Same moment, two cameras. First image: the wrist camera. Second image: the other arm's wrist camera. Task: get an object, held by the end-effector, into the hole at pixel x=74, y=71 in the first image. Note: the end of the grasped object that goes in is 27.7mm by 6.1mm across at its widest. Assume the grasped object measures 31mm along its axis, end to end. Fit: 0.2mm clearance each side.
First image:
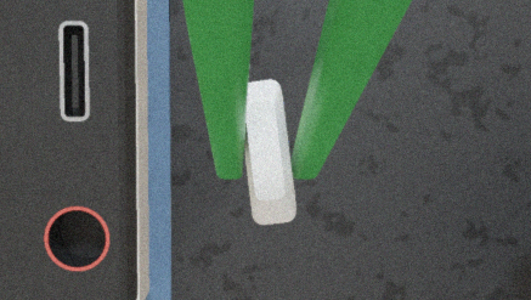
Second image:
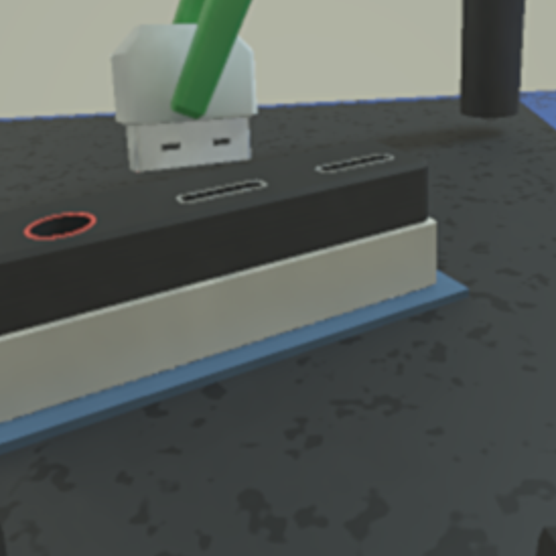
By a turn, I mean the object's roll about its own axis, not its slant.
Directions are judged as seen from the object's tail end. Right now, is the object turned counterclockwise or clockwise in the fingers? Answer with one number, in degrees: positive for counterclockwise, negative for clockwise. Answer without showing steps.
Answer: 6.8

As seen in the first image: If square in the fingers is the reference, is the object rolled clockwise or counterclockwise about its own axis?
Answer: Counterclockwise

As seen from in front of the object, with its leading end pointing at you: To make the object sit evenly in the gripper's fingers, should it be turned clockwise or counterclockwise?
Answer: Counterclockwise

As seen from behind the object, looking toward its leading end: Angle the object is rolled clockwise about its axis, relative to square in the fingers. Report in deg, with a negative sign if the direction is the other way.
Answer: -6.8
